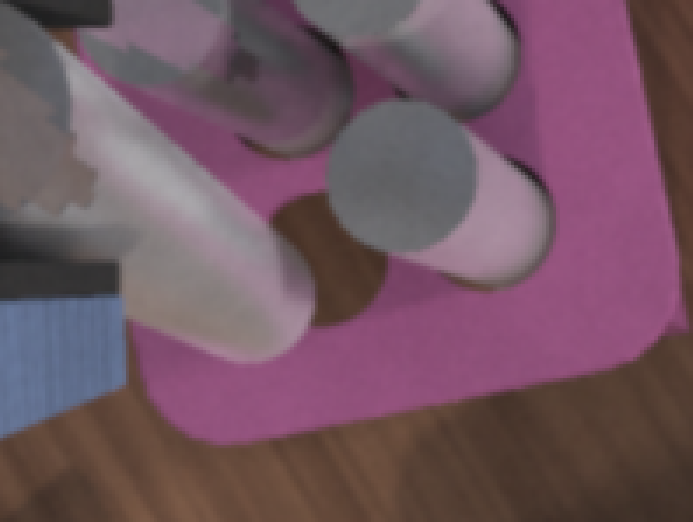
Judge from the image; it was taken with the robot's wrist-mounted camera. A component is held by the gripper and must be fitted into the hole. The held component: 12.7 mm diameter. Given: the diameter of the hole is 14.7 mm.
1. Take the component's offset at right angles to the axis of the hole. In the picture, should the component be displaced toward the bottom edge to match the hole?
No
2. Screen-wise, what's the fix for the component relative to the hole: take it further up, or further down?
Take it further up on the screen.
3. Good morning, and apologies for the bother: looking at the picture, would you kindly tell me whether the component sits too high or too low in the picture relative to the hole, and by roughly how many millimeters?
Too low, by 5.2 mm
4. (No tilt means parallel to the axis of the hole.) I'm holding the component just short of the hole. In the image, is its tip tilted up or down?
Down
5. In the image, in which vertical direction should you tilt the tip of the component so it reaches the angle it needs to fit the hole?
Up
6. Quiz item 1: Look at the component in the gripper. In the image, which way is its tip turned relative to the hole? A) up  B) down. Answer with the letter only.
B
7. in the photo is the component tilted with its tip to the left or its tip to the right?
left
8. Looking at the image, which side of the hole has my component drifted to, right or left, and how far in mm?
Left, 1.2 mm
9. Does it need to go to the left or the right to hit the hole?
right
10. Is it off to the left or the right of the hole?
left
